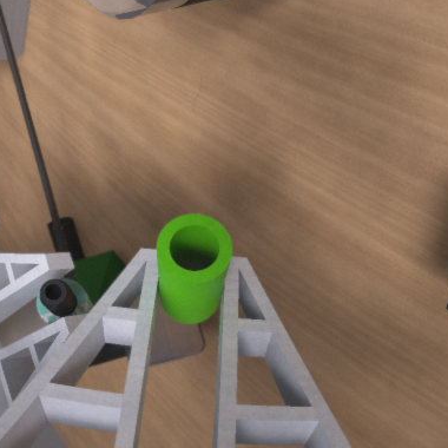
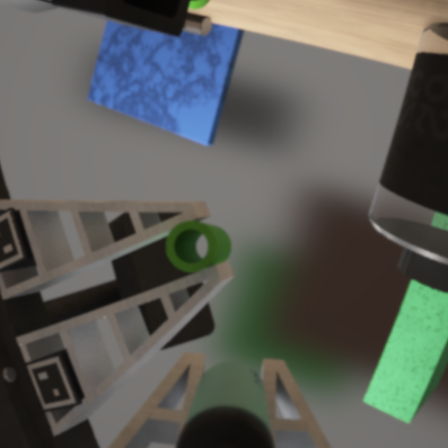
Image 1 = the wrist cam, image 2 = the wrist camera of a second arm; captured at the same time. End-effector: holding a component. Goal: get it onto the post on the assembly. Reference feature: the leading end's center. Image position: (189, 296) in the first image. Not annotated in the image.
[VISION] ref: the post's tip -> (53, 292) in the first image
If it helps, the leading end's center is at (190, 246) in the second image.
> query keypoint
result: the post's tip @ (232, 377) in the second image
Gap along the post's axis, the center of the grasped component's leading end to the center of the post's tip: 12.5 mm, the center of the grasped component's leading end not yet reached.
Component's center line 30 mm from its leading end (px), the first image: (194, 249)
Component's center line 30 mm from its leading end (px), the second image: (209, 246)
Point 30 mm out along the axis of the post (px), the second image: (234, 352)
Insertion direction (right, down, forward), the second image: [-0.02, -0.18, -0.98]
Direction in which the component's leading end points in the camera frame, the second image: [-0.12, -0.18, -0.98]
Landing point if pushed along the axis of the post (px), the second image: (185, 246)
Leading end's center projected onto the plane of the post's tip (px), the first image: (186, 305)
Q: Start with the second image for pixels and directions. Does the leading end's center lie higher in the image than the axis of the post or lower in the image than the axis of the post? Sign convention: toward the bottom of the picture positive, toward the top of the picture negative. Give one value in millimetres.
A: -30.0
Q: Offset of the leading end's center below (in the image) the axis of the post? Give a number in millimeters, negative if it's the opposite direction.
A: -30.0
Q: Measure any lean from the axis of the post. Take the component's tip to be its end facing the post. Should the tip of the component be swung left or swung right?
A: It should be swung right.
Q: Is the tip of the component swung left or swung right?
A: It's swung left.
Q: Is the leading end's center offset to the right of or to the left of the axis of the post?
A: Left
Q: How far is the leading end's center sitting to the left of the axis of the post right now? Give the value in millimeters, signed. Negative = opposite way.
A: +10.5
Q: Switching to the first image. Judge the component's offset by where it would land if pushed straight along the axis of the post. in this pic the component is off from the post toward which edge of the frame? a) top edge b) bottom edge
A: b
